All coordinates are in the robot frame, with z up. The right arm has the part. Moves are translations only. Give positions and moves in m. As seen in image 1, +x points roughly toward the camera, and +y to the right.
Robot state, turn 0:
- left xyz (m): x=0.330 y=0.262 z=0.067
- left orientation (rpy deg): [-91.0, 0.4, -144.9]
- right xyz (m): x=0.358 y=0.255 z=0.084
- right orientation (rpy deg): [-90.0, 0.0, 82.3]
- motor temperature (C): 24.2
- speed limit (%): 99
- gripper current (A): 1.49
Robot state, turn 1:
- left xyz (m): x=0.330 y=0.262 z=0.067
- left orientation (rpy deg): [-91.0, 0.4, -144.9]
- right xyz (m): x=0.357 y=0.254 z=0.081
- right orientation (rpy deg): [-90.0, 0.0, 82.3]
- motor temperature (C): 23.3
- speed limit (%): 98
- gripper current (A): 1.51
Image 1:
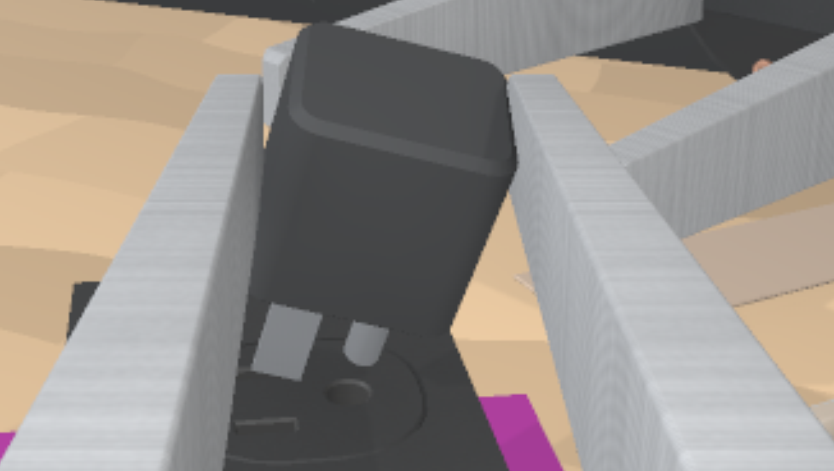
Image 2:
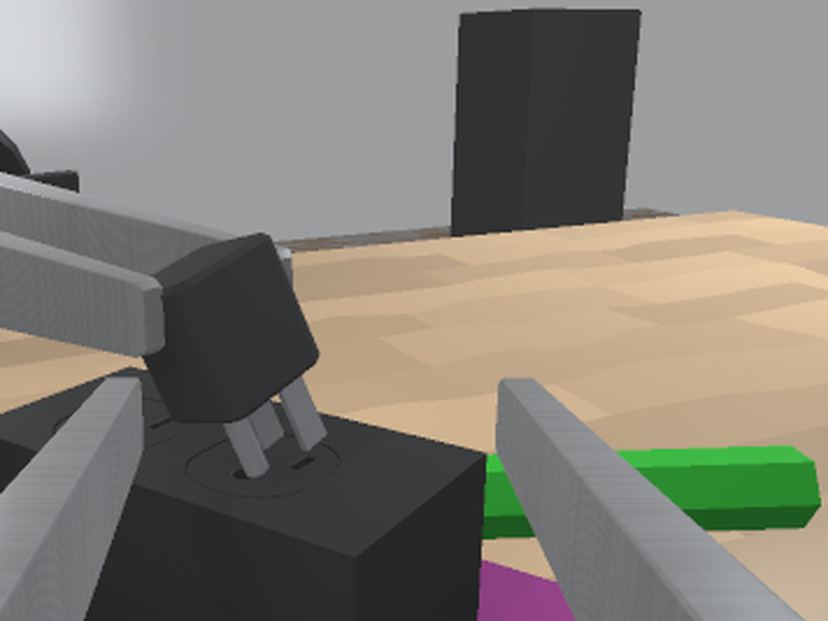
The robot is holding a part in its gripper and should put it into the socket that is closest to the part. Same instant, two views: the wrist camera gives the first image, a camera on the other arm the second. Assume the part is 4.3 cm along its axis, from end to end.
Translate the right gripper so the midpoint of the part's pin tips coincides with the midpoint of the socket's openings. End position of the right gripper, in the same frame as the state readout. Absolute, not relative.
x=0.363 y=0.251 z=0.077
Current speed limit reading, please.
98%
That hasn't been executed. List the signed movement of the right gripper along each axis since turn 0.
x=-0.001 y=-0.001 z=-0.003
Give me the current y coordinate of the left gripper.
0.262 m
